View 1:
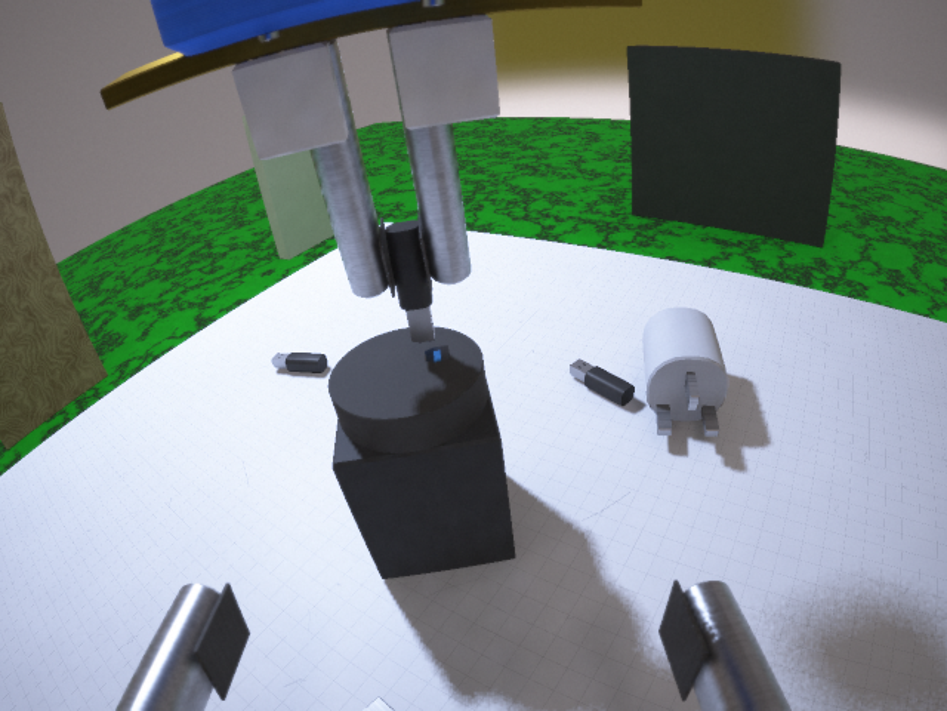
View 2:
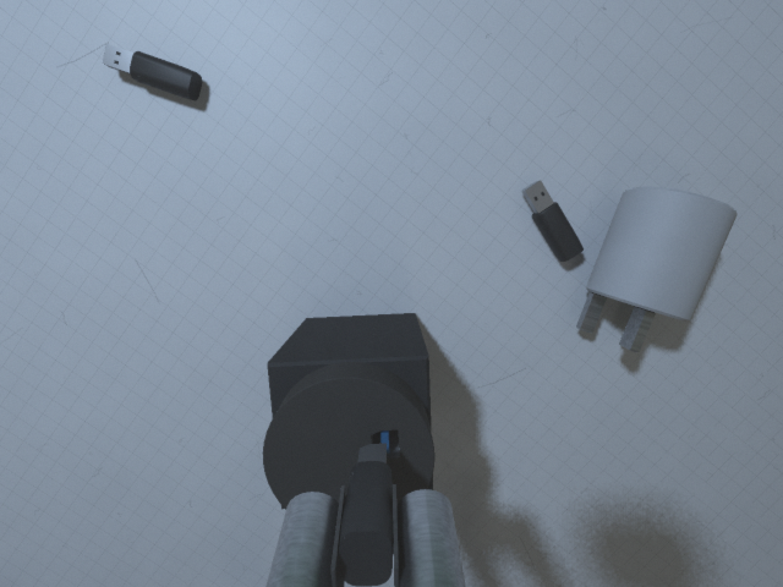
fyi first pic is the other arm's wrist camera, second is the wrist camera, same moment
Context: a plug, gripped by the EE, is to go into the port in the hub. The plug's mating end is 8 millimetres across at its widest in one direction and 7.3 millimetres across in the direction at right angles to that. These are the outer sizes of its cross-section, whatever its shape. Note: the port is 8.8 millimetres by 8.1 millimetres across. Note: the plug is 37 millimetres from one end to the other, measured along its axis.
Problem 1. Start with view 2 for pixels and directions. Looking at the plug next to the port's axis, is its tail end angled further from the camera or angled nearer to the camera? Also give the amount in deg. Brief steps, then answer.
If it were straight, the plug would be seen about 32° from end-on
It's seen about 28° from end-on
Its tail end leans 32 - 28 = 4° nearer to the camera, so its leading end points further from the camera
So: nearer, 4°
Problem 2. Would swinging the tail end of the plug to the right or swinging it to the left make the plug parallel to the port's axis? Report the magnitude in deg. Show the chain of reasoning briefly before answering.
Leading end at [373, 457]
30 mm back along its center line: [367, 533]
If it were straight, that would be at [368, 543]
The difference has a component of 0.9 px to the left
At about 5.0 px/mm, that's 0.9 / 5.0 = 0.2 mm
Its tail end leans asin(0.2 / 30) = 0° that way
So: 0°
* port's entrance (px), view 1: [436, 354]
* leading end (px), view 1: [423, 336]
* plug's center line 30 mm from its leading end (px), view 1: [406, 247]
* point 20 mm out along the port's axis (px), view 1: [426, 299]
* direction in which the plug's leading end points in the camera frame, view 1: [0.13, 0.86, 0.49]
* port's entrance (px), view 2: [385, 444]
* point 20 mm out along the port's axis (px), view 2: [384, 489]
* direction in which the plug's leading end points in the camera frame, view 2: [0.00, -0.09, 1.00]
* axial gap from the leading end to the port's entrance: 7.0 mm
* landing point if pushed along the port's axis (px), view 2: [374, 443]
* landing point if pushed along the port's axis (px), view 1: [427, 355]
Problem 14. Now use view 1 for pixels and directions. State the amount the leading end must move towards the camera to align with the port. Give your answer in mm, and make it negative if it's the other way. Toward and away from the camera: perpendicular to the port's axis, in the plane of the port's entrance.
+0.6
